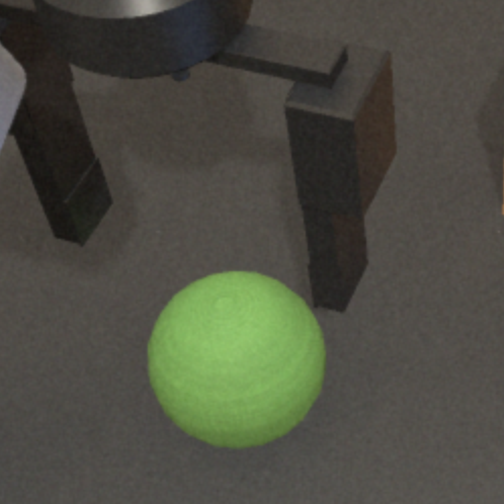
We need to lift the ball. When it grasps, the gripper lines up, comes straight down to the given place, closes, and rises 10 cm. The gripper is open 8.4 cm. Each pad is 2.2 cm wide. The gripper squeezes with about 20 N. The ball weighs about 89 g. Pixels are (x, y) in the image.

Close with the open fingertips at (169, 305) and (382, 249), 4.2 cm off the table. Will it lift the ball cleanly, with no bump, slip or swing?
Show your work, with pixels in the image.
Way in: a finger hits the ball at (168, 306).
Answer: No.
